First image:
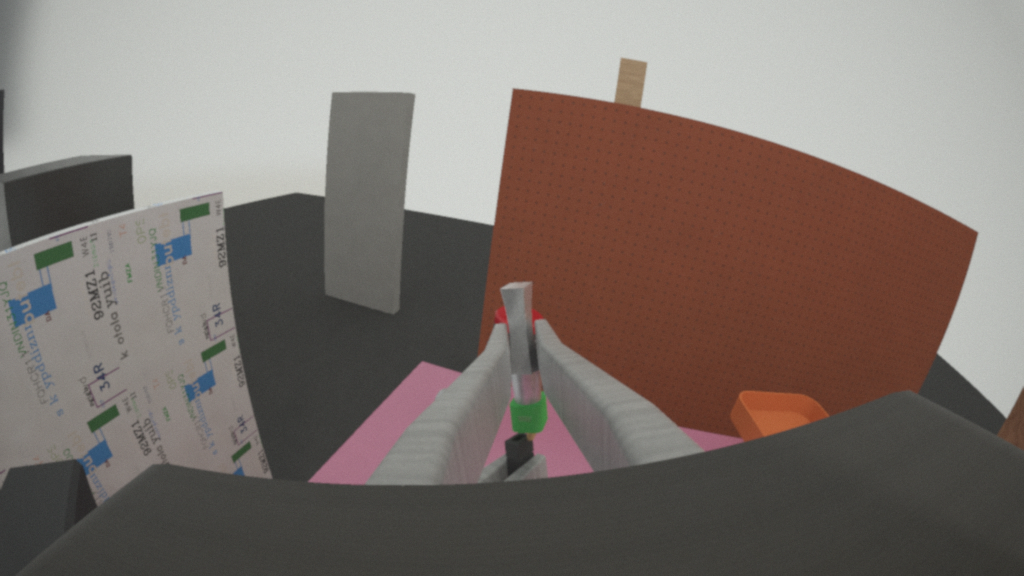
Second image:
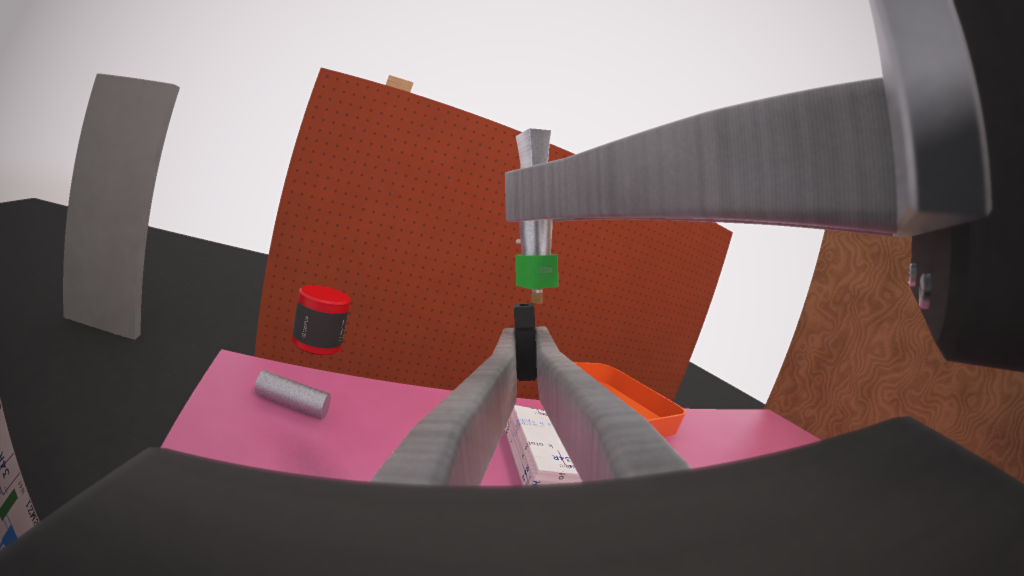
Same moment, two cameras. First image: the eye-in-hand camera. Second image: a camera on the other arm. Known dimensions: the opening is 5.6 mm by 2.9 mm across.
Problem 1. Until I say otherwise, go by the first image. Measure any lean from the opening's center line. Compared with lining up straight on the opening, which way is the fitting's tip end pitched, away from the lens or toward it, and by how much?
Away from the lens, 3°

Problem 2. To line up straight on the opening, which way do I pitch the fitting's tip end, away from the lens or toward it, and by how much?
Toward the lens, 3°

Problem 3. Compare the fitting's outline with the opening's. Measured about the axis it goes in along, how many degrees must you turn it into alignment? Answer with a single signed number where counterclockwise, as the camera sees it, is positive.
-23 degrees

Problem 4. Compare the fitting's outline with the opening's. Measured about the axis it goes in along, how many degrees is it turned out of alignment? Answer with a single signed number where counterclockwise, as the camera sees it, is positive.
+23 degrees

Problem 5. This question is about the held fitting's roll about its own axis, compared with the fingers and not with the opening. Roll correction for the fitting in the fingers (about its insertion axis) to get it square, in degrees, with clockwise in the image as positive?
-16°

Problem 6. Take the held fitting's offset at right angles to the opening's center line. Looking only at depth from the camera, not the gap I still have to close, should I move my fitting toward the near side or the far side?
Toward the far side.

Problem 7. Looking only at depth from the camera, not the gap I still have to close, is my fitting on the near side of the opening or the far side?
It's on the near side.

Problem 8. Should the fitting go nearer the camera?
No

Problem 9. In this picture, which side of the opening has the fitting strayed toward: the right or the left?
It has strayed toward the right.

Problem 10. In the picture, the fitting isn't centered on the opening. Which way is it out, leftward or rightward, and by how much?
Rightward, 4.7 mm
